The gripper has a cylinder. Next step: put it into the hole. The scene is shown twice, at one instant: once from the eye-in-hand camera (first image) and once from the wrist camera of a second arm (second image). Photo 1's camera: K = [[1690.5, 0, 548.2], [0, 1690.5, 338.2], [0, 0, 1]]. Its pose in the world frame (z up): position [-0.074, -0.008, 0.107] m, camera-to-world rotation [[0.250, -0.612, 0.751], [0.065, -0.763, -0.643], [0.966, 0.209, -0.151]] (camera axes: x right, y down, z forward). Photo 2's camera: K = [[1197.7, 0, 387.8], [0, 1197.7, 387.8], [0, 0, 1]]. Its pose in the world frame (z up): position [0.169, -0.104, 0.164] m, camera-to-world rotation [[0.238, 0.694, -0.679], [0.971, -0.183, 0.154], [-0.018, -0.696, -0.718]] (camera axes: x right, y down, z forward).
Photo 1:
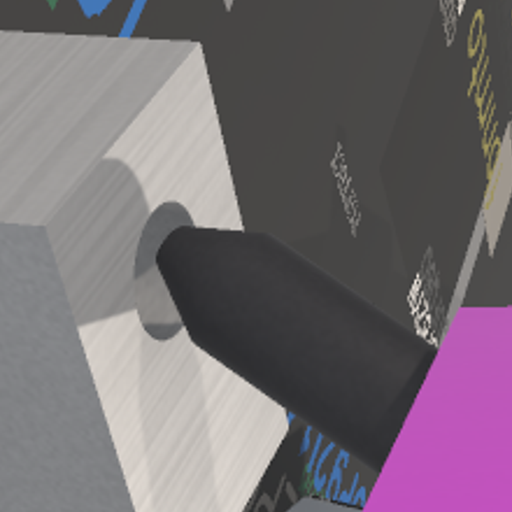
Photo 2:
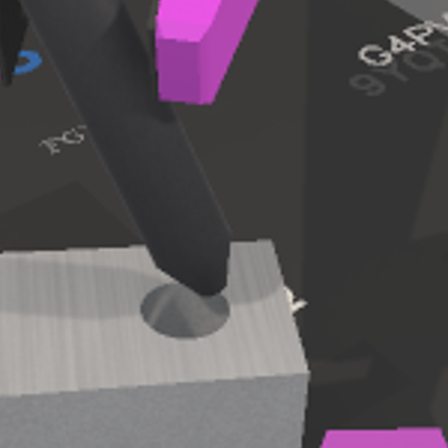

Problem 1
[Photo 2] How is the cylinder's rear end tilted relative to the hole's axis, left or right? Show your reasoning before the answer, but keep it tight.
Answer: Leading end at (213, 289)
30 mm back along its center line: (121, 100)
If it were straight, that would be at (219, 107)
The difference has a component of 99.9 px left
At about 7.86 px/mm, that's 99.9 / 7.86 = 12.7 mm
Its rear end leans asin(12.7 / 30) = 25° that way, so its leading end points right
Answer: Left
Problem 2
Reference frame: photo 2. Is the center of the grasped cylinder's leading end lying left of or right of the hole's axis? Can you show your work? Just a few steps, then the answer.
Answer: Leading end at (213, 289), hole at (185, 309)
Gap along the axis ≈ 2.1 mm
Pushed straight in, it lands at (212, 300)
Its miss has a component of 27.1 px right
Scale that way ≈ 6.98 px/mm
Offset = 27.1 / 6.98 = 3.9 mm
Answer: Right
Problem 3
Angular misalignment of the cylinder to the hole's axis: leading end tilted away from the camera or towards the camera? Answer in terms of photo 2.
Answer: Towards
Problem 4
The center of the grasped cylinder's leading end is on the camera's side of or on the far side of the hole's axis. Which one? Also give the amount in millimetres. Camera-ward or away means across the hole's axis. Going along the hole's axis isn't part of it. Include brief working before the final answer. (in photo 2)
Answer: Photo 2: leading end at (213, 289), hole at (185, 309)
Photo 1: leading end at (171, 245), hole at (168, 271)
Let g be the gap along the axis, d the offset away from photo 2's camera, and s the offset to the right in photo 2
s ≈ 3.9 mm
In photo 2 it looks 3.0 mm out along the axis: 0.76 g + 0.65 d - 0.01 s = 3.0
In photo 1 it looks 0.1 mm out along the axis: 0.89 g - 0.39 d - 0.23 s = 0.1
Solving: g = 2.1 mm, d = 2.2 mm
Answer: 2.2 mm to the far side
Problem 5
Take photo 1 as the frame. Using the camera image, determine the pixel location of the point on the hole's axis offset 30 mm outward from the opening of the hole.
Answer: (484, 300)
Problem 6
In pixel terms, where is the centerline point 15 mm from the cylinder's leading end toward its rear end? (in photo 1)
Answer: (306, 339)
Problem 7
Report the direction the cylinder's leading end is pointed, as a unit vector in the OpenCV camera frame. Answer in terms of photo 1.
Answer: [-0.81, -0.55, 0.18]
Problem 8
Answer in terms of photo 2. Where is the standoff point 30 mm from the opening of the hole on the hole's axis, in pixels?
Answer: (187, 129)
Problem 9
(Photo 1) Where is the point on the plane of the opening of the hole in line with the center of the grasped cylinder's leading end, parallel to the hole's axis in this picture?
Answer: (149, 243)
